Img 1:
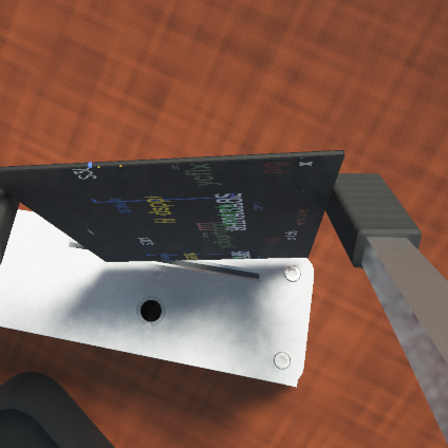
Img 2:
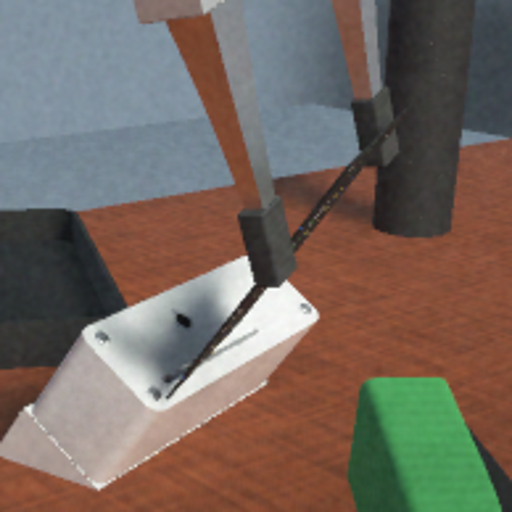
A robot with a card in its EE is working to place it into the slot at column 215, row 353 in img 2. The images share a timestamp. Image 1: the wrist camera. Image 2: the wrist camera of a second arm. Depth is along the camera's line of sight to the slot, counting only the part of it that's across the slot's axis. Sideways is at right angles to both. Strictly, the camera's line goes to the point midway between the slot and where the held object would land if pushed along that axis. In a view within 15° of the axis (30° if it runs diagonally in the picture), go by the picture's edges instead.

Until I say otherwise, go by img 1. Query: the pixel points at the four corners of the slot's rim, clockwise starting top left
[71, 241], [256, 272], [255, 278], [70, 246]
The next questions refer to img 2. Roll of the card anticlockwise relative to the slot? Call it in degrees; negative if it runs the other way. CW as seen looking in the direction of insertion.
11
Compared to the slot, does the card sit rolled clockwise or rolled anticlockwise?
anticlockwise
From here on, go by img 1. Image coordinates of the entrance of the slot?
[160, 259]
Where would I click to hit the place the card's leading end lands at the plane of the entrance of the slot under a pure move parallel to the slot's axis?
[206, 261]
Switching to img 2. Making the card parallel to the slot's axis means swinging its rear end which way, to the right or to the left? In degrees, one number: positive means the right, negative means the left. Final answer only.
0
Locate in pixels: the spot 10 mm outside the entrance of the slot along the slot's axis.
[232, 331]
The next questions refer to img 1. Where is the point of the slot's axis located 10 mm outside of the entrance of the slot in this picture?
[154, 253]
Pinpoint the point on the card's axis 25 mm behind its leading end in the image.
[195, 240]
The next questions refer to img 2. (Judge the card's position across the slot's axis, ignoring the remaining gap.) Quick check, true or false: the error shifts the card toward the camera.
True
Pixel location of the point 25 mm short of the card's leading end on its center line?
[250, 300]
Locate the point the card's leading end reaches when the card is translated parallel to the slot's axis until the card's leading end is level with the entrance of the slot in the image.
[196, 369]
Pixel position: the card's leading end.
[204, 358]
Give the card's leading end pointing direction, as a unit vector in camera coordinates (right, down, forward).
[-0.45, 0.62, 0.64]
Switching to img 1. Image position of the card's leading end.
[204, 258]
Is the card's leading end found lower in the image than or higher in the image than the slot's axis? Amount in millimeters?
0.9 mm lower
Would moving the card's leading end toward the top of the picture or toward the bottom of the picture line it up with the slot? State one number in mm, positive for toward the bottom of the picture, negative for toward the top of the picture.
-0.9
